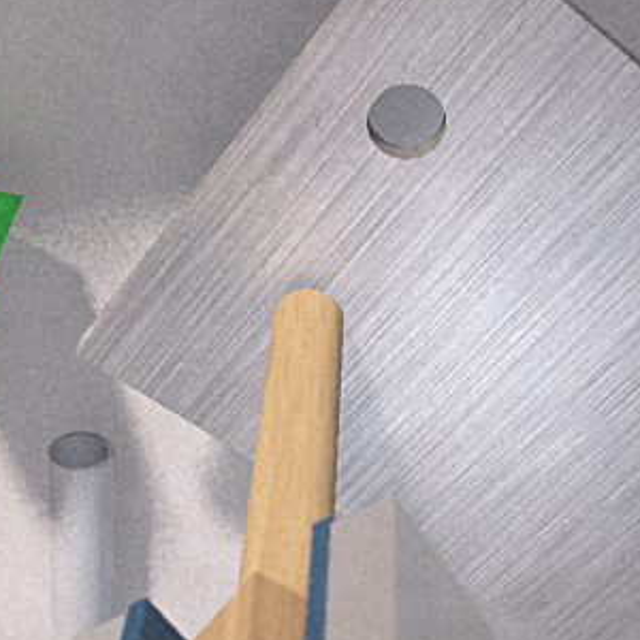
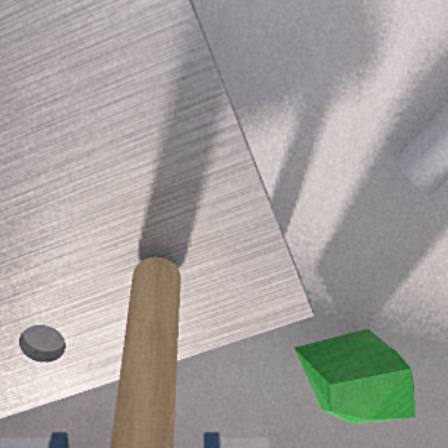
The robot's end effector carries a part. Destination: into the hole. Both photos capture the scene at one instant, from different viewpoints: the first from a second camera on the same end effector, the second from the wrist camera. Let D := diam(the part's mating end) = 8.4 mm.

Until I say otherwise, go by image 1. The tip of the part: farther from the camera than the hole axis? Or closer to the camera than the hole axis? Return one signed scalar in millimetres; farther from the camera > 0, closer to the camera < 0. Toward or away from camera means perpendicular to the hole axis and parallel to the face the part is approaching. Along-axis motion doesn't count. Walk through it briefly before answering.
Image 1: leading end at [308, 320], hole at [406, 122]
Image 2: leading end at [156, 278], hole at [42, 344]
Let g be the gap along the axis, d the offset away from image 1's camera, and s the offset to the right in image 1
s ≈ -10.1 mm
In image 1 it looks 22.2 mm out along the axis: 0.39 g + 0.92 d + 0.08 s = 22.2
In image 2 it looks -15.7 mm out along the axis: 0.6 g - 0.77 d - 0.21 s = -15.7
Solving: g = 1.5 mm, d = 24.4 mm
=> 24.4
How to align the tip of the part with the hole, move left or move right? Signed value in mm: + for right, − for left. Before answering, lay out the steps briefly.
Leading end at [308, 320], hole at [406, 122]
Gap along the axis ≈ 1.8 mm
Pushed straight in, it lands at [309, 312]
Its miss has a component of 88.7 px left
Scale that way ≈ 8.81 px/mm
Offset = 88.7 / 8.81 = 10.1 mm
=> 10.1
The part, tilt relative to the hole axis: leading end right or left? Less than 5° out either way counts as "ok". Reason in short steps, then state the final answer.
Leading end at [308, 320]
50 mm back along its center line: [281, 619]
If it were straight, that would be at [280, 622]
The difference has a component of 1.4 px right
At about 11.48 px/mm, that's 1.4 / 11.48 = 0.1 mm
Its tail end leans asin(0.1 / 50) = 0° that way
=> ok
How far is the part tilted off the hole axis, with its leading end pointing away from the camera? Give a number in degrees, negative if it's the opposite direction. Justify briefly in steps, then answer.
If it were straight, the part would be seen about 32° from end-on
It's seen about 31° from end-on
Its tail end leans 32 - 31 = 1° closer to the camera, so its leading end points farther from the camera
=> 1
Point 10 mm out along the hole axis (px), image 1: [407, 162]
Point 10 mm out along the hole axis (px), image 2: [34, 377]
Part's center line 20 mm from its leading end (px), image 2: [150, 346]
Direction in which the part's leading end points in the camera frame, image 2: [0.00, -0.60, 0.80]
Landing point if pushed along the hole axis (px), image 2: [157, 272]
